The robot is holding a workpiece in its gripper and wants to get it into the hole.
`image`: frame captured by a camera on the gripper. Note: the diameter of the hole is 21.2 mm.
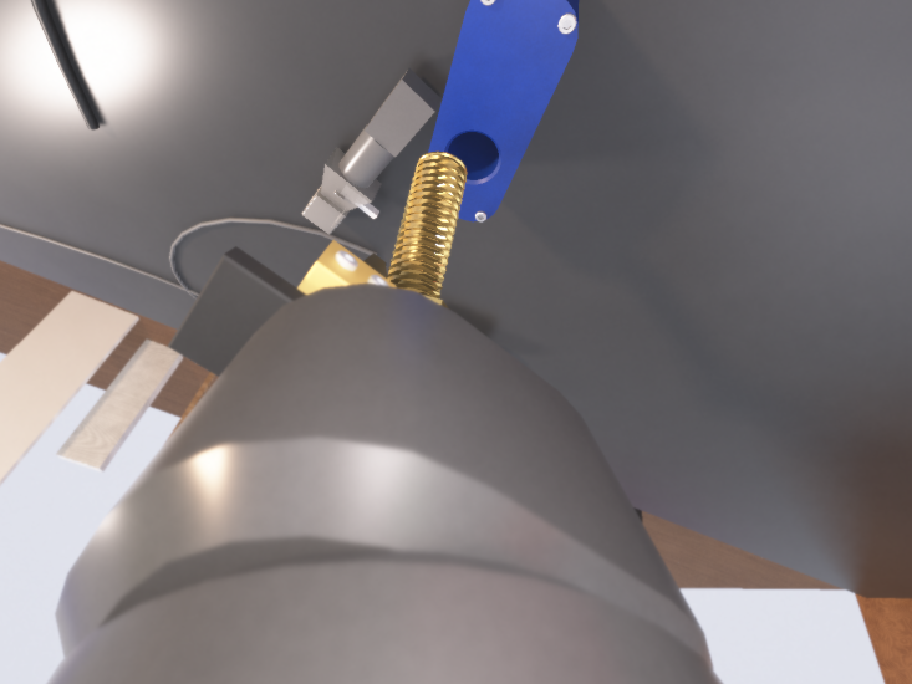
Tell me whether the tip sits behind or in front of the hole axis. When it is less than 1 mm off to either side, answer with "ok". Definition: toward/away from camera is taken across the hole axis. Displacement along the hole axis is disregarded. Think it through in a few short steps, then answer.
Tip at x=442, y=168, hole at x=472, y=158
Gap along the axis ≈ 16.3 mm
Pushed straight in, it lands at x=450, y=146
Its miss has a component of 4.6 px toward the viewer
Scale that way ≈ 2.3 px/mm
Offset = 4.6 / 2.3 = 2.0 mm
Final answer: In front
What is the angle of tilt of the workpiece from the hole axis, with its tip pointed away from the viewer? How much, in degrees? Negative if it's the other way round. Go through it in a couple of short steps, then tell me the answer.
Tip at x=442, y=168
50 mm back along its center line: x=413, y=286
If it were straight, that would be at x=409, y=257
The difference has a component of 32.7 px away from the viewer
At about 2.09 px/mm, that's 32.7 / 2.09 = 15.6 mm
Its rear end leans asin(15.6 / 50) = 18° that way, so its tip points toward the viewer
Final answer: -18
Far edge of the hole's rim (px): x=464, y=180
